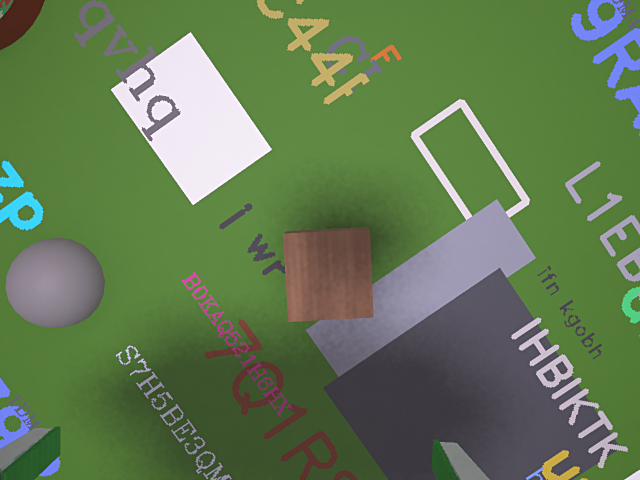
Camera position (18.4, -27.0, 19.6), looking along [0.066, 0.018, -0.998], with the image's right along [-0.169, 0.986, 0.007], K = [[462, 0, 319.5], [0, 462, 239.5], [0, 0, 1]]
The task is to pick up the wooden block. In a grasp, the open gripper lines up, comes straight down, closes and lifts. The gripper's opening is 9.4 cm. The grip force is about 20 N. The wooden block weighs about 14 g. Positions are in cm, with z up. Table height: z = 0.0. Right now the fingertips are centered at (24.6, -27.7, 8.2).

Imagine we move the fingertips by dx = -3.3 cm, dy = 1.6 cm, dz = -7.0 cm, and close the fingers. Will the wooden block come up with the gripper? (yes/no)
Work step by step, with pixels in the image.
Open fingertips: (210, 279) and (444, 287)
Their height above the table: 1.2 cm
Way in: clear.
The fingers overlap it by 0.8 cm from their tips.
Width at the pads: 3.3 cm
Once gripped, the pads press on it about 5° from head-on.
Weight: about 14 g
Center of mass: (328, 272), 0.4 cm horizontally from the middle of where it's gripped
The pads can hold that.
Answer: yes
